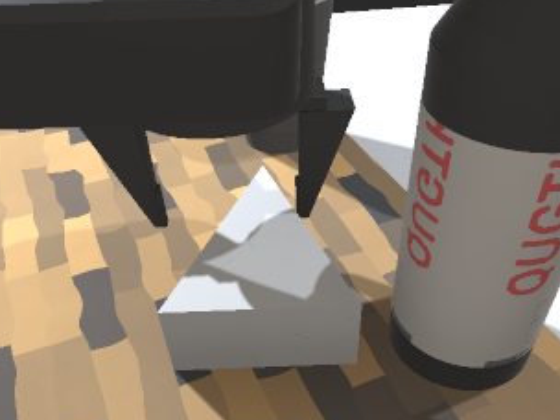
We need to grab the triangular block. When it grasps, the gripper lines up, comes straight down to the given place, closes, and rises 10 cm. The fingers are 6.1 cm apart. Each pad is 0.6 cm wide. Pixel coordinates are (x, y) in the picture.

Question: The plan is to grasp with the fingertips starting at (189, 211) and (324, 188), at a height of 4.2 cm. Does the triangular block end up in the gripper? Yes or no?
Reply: No
